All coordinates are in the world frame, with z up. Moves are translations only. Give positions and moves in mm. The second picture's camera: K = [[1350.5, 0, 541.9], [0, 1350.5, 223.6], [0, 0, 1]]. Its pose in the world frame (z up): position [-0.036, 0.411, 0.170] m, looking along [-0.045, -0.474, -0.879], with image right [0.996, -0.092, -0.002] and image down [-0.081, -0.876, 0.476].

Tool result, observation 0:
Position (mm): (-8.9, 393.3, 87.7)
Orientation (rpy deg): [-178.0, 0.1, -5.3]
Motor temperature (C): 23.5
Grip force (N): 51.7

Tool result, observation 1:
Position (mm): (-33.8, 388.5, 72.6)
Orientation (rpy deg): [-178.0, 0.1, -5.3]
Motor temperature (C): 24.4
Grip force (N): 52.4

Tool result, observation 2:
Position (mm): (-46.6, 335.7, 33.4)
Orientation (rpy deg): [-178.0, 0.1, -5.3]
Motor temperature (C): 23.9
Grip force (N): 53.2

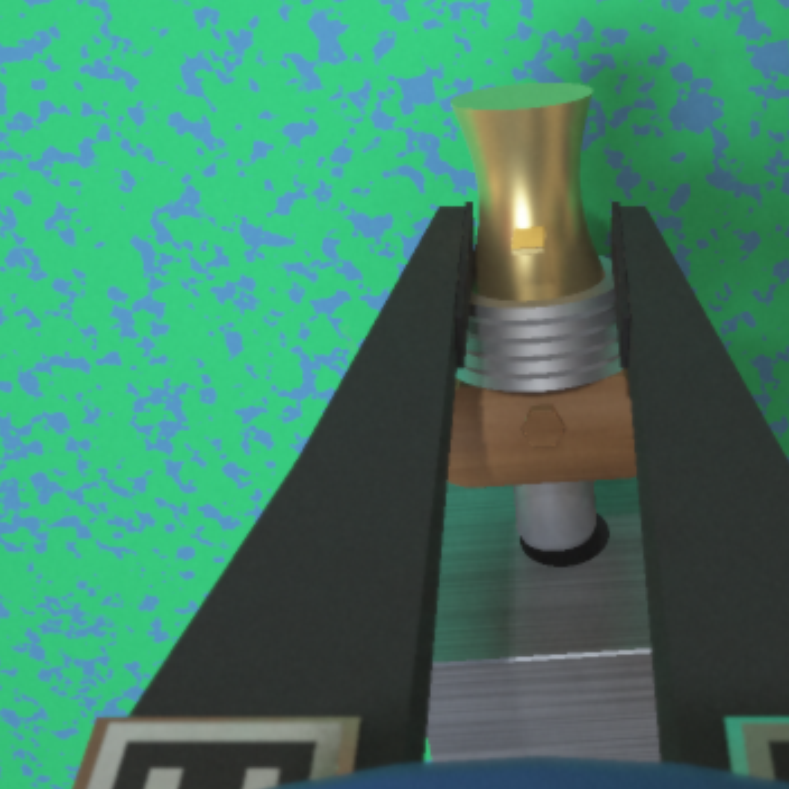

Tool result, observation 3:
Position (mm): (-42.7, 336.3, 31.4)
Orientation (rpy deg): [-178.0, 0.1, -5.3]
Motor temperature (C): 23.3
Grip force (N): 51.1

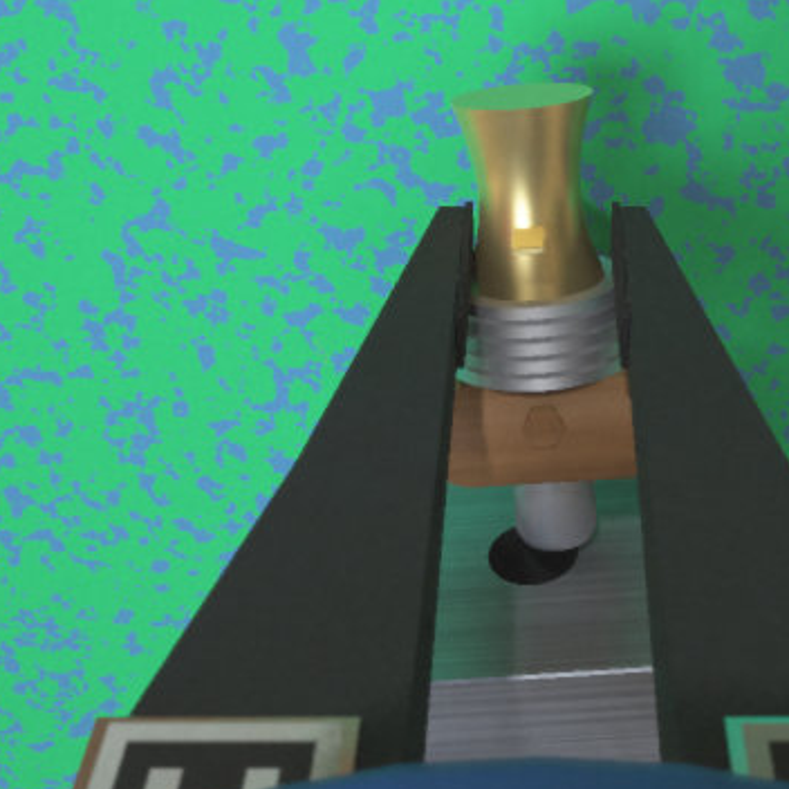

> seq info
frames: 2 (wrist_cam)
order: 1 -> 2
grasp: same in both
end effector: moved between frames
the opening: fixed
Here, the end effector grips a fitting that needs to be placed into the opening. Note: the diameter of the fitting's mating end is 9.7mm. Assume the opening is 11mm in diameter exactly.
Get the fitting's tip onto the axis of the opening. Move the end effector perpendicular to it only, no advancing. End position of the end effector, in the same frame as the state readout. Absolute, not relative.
(-45.8, 336.3, 32.7)

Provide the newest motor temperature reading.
23.3 C
